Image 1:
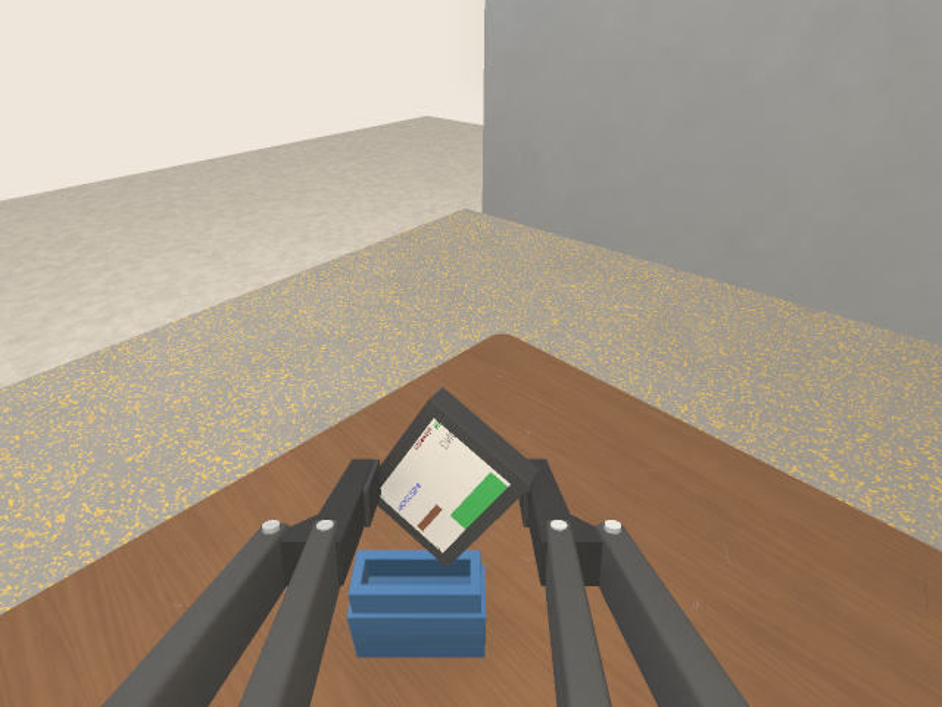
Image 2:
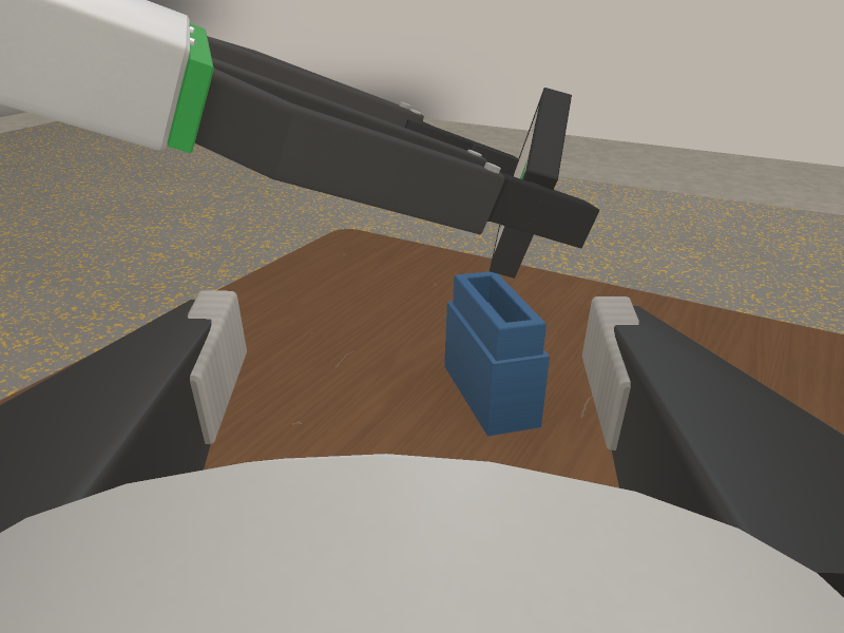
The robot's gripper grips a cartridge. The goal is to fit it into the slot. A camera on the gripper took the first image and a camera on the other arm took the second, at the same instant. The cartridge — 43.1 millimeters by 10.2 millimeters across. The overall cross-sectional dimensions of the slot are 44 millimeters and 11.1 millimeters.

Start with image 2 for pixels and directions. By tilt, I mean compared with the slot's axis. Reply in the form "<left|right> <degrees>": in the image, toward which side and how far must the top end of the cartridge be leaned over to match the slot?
left 11.0
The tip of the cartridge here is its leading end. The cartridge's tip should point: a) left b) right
b
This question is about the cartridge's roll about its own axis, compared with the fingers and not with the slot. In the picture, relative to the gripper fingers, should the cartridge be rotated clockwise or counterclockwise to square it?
It should be rotated counterclockwise.
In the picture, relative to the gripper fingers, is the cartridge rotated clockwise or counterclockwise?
It's rotated clockwise.
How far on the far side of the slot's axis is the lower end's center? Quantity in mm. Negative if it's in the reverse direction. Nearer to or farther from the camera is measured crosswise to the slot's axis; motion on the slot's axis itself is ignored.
3
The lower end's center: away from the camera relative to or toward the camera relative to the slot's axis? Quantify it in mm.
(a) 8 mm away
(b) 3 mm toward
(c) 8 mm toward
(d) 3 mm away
d
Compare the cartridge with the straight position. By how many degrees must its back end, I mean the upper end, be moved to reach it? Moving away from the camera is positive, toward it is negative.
+29.3°
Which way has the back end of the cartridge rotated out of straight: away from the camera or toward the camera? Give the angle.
Toward the camera, 29.3°
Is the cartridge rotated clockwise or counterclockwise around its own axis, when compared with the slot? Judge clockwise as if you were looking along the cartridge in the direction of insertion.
clockwise
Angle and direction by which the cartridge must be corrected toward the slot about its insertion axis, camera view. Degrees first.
26.7° counterclockwise
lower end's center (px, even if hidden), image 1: x=409, y=521
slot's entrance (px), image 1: x=416, y=571
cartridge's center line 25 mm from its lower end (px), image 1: x=441, y=485
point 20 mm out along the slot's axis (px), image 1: x=413, y=541
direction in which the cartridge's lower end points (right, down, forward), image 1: [-0.52, 0.69, 0.51]
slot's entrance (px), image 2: x=497, y=297
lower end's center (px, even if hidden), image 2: x=510, y=234
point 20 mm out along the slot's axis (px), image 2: x=500, y=252
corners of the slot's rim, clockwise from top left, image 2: x=466, y=277, x=490, y=275, x=531, y=319, x=505, y=322
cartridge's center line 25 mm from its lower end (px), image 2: x=526, y=191
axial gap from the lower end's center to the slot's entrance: 27 mm
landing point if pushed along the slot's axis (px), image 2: x=505, y=294
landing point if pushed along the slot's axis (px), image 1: x=414, y=562
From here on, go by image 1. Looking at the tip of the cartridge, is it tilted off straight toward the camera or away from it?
Away
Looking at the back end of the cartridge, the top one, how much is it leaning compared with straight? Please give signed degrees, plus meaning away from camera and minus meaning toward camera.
-7.8°
